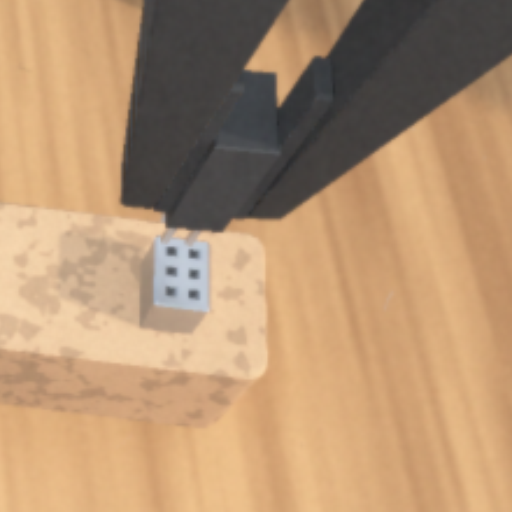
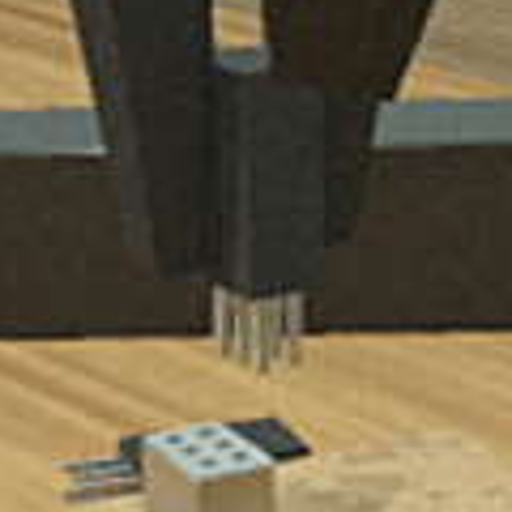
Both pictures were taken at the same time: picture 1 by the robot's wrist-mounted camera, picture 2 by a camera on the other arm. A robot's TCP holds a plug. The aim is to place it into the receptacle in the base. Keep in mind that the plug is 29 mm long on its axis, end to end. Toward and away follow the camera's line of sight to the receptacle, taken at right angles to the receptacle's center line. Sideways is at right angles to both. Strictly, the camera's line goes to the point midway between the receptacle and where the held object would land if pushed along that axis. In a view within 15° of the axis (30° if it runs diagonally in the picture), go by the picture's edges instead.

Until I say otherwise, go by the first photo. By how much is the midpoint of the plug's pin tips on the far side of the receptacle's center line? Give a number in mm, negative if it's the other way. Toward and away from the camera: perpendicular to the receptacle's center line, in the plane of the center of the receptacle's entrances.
1.1

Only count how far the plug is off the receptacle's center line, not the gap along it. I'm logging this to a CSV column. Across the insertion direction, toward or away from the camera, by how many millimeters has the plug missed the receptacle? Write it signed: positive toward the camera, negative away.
-1.1

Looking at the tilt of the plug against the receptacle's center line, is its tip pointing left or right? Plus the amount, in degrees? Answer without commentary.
left, 1°

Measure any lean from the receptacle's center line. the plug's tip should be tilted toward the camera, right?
yes

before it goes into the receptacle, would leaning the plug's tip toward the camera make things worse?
no
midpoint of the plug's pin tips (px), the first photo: [175, 220]
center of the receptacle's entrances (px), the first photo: [183, 271]
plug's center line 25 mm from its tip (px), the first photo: [235, 126]
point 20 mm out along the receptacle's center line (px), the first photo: [227, 203]
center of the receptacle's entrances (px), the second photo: [207, 447]
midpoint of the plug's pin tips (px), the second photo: [258, 361]
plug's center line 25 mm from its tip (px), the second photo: [251, 101]
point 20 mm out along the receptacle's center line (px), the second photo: [206, 249]
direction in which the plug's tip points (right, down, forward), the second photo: [0.06, 0.93, 0.36]
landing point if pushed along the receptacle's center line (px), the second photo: [259, 450]
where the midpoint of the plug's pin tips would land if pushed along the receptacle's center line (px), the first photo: [158, 250]

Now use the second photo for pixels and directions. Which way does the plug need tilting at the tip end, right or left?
Left
